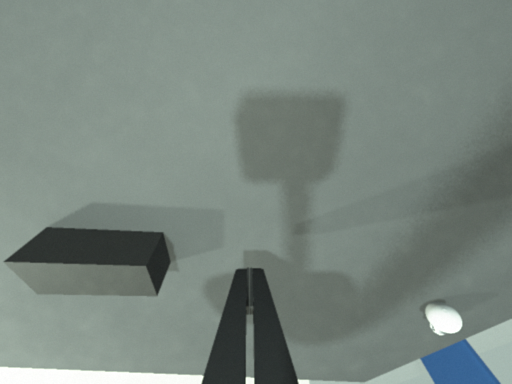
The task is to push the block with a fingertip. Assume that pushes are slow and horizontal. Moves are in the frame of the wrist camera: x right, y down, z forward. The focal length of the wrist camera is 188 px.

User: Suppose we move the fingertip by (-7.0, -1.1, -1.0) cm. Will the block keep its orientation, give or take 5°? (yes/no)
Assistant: no

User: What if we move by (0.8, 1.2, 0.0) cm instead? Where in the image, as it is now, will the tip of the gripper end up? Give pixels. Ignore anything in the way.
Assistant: (263, 292)
